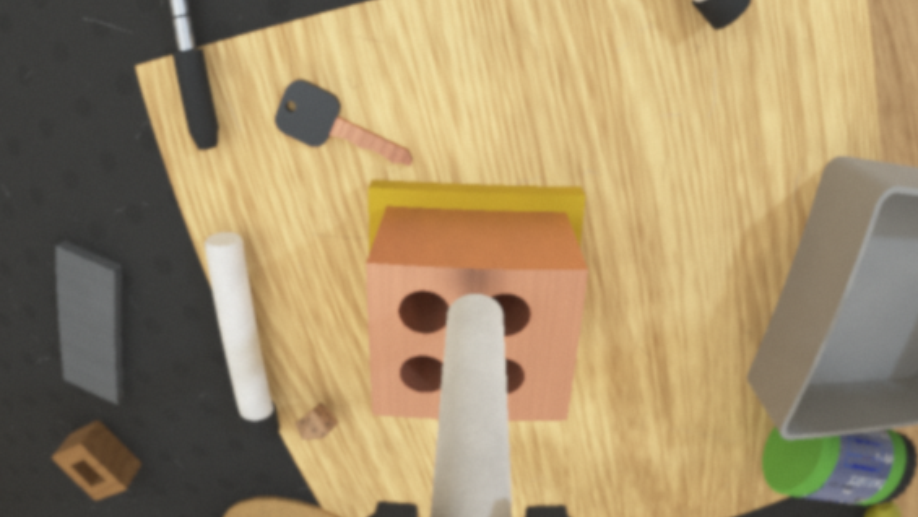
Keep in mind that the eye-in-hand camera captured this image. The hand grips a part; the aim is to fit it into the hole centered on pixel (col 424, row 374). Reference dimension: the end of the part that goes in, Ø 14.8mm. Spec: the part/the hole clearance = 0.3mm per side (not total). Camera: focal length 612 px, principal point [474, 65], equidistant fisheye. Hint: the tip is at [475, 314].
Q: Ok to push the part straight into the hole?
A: Not yet. Swing the part's rear end 3 degrees towards the camera, pivoting on its tip. Move the part 13.6 mm left and 31.0 mm away from the camera. Then slide it straight in.

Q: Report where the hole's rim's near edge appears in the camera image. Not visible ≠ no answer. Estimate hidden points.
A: [424, 355]

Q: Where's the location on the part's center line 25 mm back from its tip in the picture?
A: [474, 373]

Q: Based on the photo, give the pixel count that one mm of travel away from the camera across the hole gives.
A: 2.5

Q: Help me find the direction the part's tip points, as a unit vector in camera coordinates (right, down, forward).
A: [0.01, -0.21, 0.98]

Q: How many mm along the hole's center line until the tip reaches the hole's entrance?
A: 11.2 mm

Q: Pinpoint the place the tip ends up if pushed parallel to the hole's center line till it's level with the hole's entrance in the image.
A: [475, 294]
